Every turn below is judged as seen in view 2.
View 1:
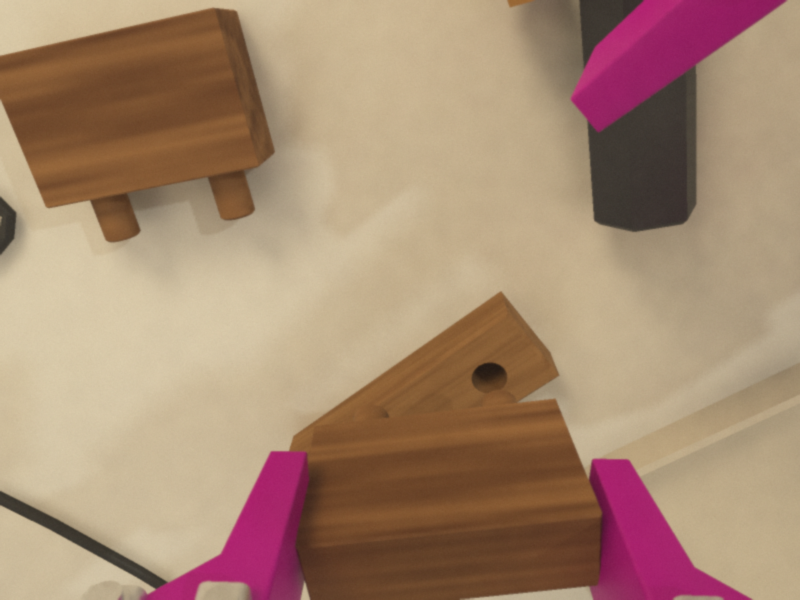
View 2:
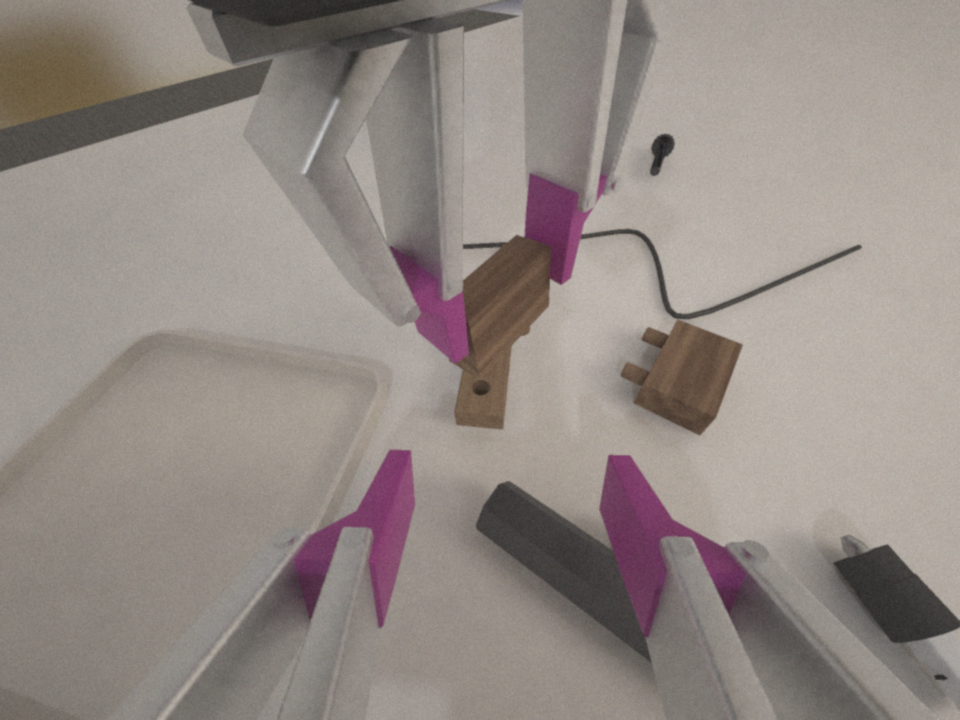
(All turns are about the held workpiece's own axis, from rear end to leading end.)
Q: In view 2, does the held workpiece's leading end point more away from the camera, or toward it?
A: away

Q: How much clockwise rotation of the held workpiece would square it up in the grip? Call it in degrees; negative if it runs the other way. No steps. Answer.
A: 7
